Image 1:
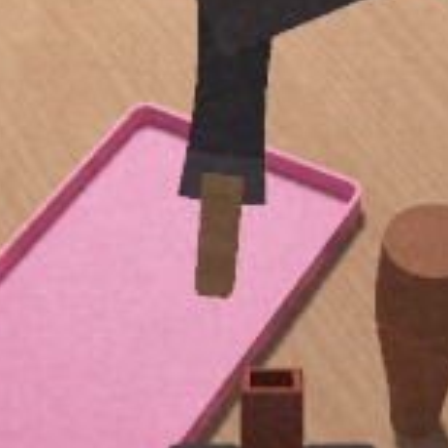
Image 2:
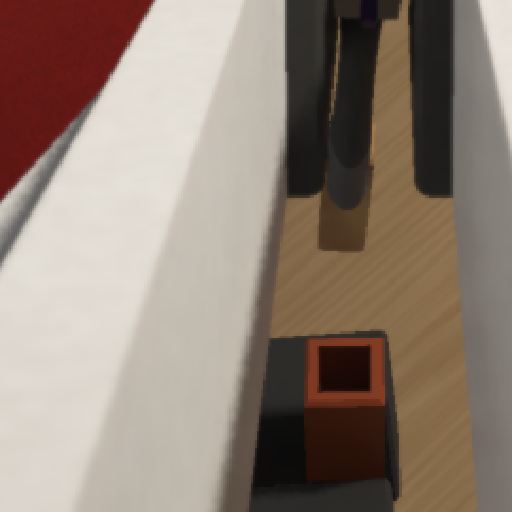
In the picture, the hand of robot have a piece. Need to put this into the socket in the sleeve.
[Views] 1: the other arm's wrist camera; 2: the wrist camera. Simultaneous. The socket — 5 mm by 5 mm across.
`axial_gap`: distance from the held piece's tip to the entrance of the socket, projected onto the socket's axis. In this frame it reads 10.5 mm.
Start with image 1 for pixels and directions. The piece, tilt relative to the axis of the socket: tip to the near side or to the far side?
near side
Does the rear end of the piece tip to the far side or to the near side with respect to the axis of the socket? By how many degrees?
far side, 4°
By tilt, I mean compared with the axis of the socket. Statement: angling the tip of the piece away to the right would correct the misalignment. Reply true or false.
true
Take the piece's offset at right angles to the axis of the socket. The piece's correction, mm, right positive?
6.5 mm
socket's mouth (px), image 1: (271, 378)
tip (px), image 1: (214, 293)
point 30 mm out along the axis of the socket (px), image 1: (271, 115)
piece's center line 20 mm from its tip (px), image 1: (229, 109)
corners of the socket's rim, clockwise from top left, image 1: (250, 370), (292, 370), (293, 387), (250, 387)
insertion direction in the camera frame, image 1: [0.00, 0.88, 0.47]
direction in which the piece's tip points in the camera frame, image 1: [-0.10, 0.91, 0.40]
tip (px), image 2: (340, 236)
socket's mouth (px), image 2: (344, 368)
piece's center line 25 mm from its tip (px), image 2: (357, 55)
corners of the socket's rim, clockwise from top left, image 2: (317, 346), (370, 345), (370, 391), (316, 392)
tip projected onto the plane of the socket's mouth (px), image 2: (342, 310)
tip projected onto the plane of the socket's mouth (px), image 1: (216, 379)
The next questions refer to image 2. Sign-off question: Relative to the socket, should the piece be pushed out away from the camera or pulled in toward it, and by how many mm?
In toward the camera, 6.5 mm
